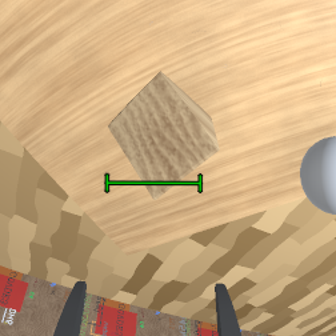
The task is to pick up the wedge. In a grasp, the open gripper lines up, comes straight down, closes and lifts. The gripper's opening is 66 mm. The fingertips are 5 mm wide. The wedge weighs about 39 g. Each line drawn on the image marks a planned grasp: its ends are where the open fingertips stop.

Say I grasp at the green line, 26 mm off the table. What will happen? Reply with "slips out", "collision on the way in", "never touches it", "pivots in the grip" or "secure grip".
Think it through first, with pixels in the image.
Open fingertips: (107, 182) and (200, 183)
Way in: clear.
The fingers overlap it by 19 mm from their tips.
They meet a corner or a slope.
That's too steep for friction to hold.
Answer: slips out
